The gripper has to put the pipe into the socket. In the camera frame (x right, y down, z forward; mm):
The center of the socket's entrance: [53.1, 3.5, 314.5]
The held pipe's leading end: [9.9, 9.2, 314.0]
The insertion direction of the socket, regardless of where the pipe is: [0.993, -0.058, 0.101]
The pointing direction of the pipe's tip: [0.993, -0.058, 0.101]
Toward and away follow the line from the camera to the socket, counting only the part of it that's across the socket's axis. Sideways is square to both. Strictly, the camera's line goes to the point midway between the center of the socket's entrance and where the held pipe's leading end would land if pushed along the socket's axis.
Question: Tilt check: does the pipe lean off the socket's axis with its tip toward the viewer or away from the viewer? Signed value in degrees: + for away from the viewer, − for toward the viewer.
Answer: 0.0

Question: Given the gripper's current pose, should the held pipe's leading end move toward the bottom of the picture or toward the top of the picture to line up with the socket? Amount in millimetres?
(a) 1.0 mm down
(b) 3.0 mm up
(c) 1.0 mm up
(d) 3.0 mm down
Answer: b

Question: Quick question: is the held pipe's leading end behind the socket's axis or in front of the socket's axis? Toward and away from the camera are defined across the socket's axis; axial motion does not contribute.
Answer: behind
